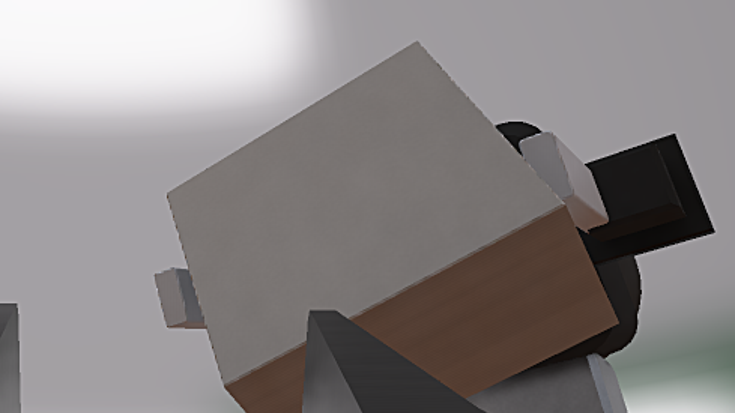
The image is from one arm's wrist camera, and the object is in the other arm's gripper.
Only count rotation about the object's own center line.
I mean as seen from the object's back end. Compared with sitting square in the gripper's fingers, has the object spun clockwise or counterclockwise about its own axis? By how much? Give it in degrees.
clockwise, 18 degrees
